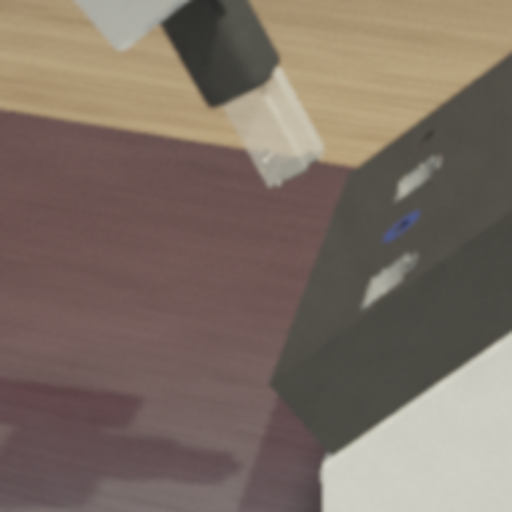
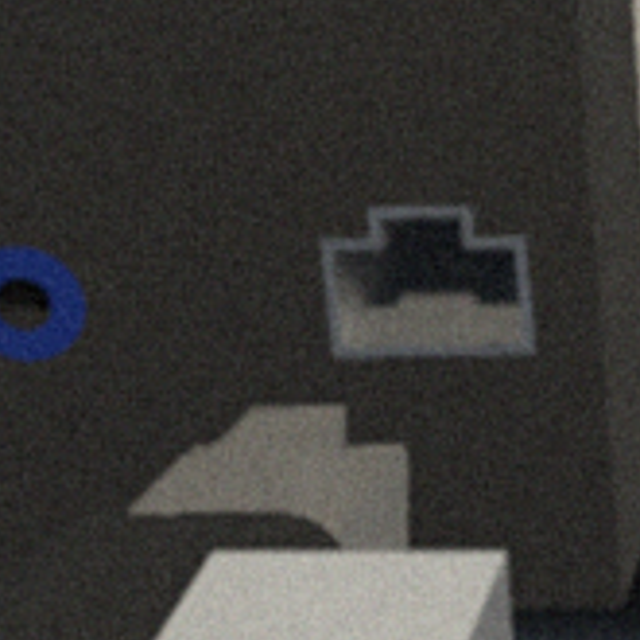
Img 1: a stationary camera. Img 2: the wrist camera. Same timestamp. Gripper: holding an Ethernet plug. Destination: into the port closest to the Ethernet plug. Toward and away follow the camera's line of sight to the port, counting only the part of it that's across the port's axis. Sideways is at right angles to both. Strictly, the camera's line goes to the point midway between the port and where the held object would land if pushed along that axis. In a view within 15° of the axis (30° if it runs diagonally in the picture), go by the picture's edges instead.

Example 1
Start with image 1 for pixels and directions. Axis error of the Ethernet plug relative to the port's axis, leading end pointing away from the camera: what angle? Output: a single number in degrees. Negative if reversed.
4.4
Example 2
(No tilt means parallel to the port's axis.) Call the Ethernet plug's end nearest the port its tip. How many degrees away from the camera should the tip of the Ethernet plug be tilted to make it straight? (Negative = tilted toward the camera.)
-4.4°
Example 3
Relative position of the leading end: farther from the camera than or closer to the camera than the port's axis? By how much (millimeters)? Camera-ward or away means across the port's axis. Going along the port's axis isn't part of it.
0 mm
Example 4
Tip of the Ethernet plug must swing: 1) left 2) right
2
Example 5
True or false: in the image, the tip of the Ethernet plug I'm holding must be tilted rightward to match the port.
True
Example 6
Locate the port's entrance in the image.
[386, 280]
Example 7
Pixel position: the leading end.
[293, 167]
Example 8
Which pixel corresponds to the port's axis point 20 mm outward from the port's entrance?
[307, 185]
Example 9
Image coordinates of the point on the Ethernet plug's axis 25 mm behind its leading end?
[213, 27]
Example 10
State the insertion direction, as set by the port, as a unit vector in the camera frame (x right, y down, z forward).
[0.60, 0.71, 0.36]
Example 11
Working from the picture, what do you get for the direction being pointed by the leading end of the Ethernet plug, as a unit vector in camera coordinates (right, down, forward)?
[0.44, 0.79, 0.43]
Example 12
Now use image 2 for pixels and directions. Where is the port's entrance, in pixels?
[428, 297]
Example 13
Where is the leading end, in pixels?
[302, 503]
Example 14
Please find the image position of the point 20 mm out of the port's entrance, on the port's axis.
[326, 467]
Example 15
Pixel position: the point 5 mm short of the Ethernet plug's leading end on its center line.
[271, 541]
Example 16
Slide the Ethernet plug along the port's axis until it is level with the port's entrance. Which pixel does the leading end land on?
[426, 297]
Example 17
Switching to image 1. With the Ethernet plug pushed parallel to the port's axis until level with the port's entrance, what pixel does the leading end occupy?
[386, 280]
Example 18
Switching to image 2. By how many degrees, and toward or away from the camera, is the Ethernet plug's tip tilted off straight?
9.7 degrees, away from the camera.
